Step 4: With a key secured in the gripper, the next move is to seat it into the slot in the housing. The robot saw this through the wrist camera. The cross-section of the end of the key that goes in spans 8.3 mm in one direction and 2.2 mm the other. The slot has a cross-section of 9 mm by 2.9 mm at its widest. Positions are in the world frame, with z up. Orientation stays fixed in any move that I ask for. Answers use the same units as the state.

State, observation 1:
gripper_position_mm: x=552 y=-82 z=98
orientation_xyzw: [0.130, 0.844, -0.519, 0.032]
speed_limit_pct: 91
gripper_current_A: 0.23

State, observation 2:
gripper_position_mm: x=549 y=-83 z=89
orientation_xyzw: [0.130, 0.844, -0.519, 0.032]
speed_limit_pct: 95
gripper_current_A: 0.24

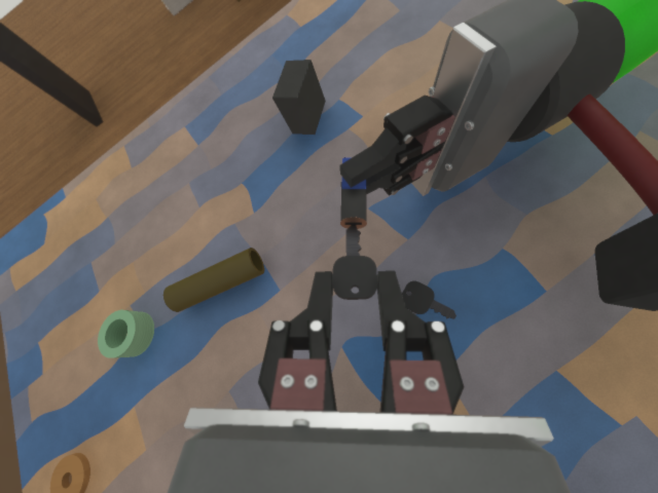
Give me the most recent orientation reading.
[0.130, 0.844, -0.519, 0.032]

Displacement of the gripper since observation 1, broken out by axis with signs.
x=-3 y=-1 z=-9
